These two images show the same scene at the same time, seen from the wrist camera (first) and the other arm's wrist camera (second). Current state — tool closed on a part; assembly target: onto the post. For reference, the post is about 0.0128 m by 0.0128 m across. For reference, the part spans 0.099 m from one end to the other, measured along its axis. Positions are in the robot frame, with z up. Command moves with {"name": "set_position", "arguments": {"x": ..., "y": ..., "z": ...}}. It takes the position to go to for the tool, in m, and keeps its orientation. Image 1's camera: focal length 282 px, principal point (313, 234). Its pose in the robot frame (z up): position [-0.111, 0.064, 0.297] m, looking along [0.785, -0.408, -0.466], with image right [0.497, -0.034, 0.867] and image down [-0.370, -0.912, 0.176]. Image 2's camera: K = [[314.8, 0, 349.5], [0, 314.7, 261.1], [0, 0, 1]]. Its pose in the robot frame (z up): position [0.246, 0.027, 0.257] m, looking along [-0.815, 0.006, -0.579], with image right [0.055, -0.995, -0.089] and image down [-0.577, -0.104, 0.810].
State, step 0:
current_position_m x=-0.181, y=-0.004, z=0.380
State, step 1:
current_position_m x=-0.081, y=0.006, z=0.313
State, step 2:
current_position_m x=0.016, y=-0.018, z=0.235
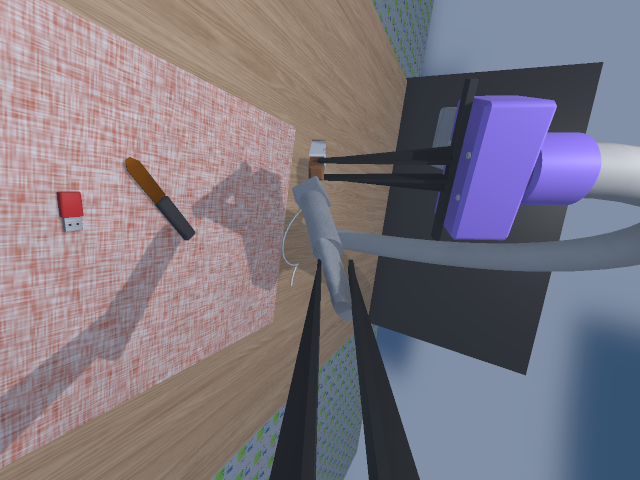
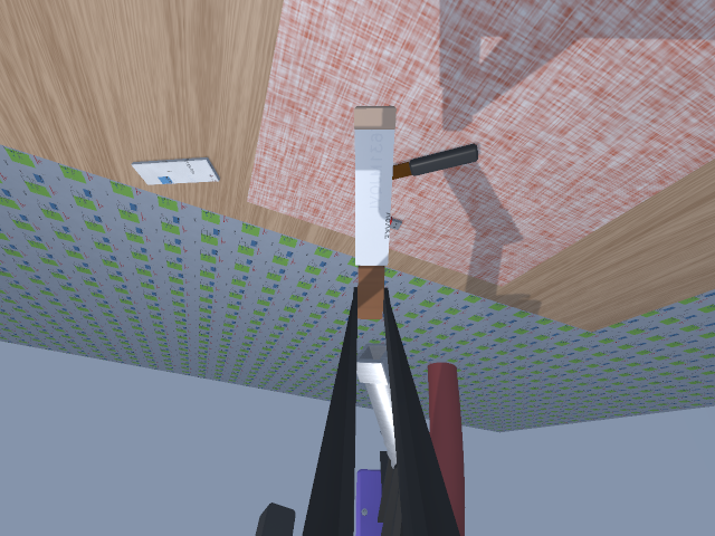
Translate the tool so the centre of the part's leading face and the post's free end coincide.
{"name": "set_position", "arguments": {"x": 0.044, "y": -0.012, "z": 0.225}}
